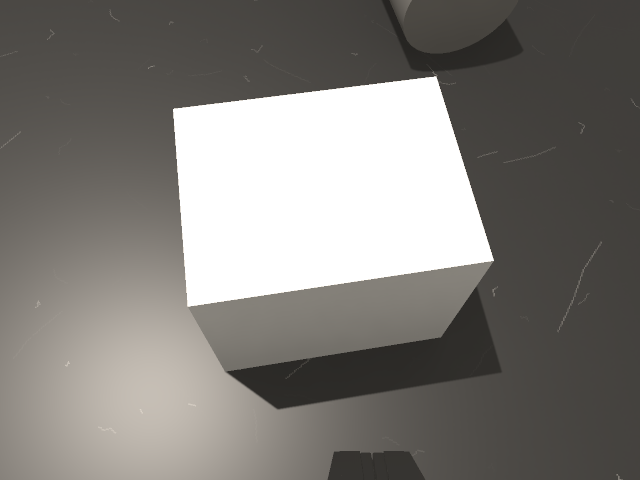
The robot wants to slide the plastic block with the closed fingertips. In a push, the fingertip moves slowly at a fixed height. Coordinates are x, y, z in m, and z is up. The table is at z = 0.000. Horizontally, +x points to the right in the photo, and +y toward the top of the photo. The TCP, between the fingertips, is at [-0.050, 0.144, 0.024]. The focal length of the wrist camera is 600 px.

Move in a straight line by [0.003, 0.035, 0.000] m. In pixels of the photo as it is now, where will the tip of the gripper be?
[381, 282]

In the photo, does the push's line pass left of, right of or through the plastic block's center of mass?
Right of it

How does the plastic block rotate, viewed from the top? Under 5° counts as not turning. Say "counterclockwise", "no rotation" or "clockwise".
counterclockwise

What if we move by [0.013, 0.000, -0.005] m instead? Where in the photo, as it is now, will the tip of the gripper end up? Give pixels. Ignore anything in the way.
[440, 477]
